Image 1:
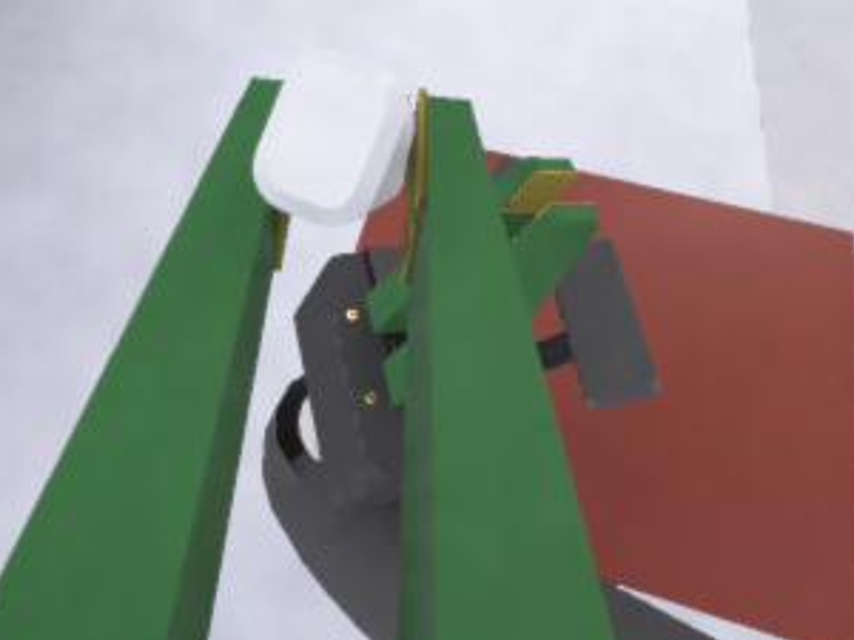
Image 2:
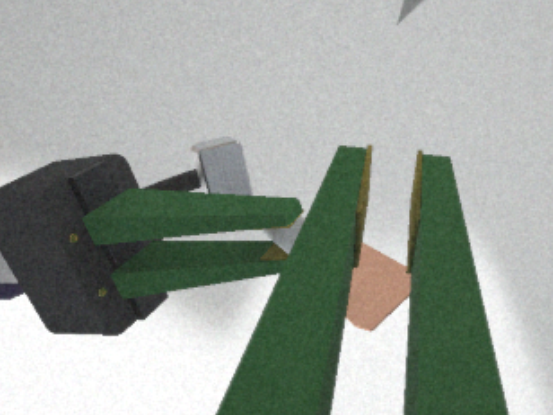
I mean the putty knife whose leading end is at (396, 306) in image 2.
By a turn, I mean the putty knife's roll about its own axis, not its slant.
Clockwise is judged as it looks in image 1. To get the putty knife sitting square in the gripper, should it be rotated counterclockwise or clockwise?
Counterclockwise
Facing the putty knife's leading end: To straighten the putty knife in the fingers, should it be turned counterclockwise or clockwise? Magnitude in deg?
Clockwise, 16 degrees
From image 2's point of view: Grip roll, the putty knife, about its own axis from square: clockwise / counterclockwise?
Counterclockwise
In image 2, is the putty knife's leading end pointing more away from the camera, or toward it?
Toward
